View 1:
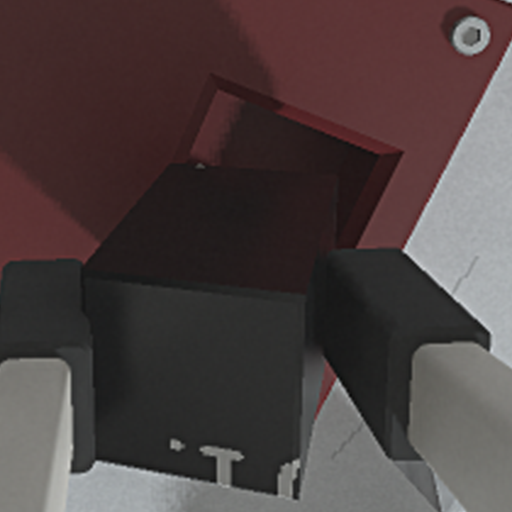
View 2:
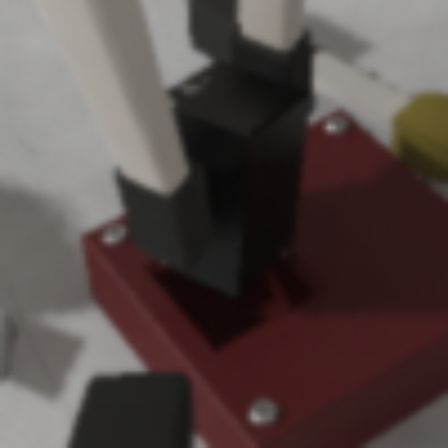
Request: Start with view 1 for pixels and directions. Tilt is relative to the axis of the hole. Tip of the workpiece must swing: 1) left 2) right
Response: 1
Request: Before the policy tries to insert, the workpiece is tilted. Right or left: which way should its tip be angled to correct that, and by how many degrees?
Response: Left, 14 degrees
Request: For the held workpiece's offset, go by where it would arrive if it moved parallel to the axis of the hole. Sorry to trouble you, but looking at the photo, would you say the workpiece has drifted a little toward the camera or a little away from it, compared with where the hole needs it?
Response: away
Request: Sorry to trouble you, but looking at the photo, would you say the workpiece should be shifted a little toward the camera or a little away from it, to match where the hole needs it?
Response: toward
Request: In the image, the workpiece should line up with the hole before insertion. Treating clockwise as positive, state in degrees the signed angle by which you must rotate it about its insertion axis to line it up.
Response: +23°
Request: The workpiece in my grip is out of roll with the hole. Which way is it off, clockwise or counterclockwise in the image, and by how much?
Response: Counterclockwise, by 23°.
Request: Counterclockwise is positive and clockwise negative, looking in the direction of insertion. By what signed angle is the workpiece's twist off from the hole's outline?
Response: +23°
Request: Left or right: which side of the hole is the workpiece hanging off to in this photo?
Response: left
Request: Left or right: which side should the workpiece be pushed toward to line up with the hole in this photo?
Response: right
